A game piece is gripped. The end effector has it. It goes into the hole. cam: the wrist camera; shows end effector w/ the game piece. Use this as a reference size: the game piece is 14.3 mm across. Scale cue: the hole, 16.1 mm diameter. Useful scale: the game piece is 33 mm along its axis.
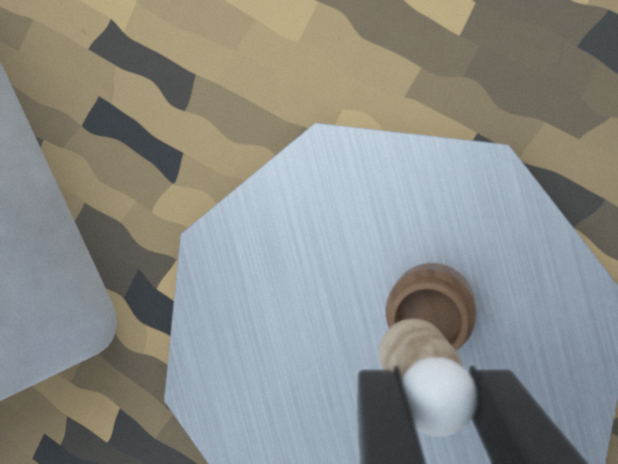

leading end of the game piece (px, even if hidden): (412,351)
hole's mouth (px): (427,321)
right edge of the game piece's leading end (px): (443,351)
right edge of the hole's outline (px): (461,323)
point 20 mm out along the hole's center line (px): (422,342)
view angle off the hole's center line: 13°
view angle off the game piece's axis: 18°
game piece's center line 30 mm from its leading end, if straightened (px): (397,400)
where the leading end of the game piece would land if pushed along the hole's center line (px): (419,328)

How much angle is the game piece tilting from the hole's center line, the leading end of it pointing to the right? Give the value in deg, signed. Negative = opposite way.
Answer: -14

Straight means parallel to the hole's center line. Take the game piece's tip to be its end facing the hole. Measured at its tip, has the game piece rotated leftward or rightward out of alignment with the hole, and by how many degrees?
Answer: Leftward, 14°

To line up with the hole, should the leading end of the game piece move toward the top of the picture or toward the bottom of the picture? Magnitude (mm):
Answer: up, 2 mm

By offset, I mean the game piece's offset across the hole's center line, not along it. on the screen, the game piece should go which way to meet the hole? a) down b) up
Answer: b

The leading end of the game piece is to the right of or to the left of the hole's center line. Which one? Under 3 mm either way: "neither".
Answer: neither

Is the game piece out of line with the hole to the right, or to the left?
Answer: left

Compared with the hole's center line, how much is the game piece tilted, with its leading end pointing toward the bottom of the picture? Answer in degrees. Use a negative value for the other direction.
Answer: 0
